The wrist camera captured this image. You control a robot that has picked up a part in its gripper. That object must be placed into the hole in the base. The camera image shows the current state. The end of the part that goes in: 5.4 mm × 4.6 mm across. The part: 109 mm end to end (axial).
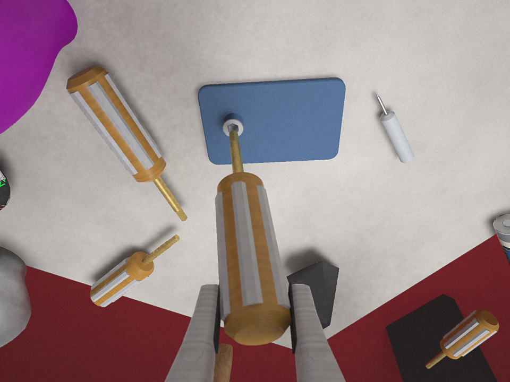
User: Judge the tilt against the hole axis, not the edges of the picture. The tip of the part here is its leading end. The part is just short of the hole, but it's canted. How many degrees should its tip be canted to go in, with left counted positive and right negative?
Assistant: -7.5°
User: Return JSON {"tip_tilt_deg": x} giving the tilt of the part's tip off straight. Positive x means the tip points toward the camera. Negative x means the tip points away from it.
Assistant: {"tip_tilt_deg": 3.9}
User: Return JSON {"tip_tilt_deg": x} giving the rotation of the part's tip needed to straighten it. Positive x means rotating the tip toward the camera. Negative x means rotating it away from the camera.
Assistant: {"tip_tilt_deg": -3.9}
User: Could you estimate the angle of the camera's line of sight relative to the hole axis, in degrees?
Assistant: 29.0 degrees
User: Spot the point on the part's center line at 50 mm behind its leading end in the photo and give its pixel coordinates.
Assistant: (241, 198)
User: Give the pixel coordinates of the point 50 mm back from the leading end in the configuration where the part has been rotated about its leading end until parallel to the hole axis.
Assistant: (227, 192)
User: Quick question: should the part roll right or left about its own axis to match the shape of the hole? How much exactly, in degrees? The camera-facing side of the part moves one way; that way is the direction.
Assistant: Can't tell exactly from this view: somewhere between 23.0 degrees left and 5.0 degrees right. I'd look again from closer, or from another side.
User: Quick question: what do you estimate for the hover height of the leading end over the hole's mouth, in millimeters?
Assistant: 7 mm
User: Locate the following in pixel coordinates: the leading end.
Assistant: (233, 133)
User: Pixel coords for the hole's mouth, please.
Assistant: (233, 128)
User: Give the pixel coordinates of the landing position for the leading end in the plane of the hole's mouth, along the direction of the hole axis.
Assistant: (234, 127)
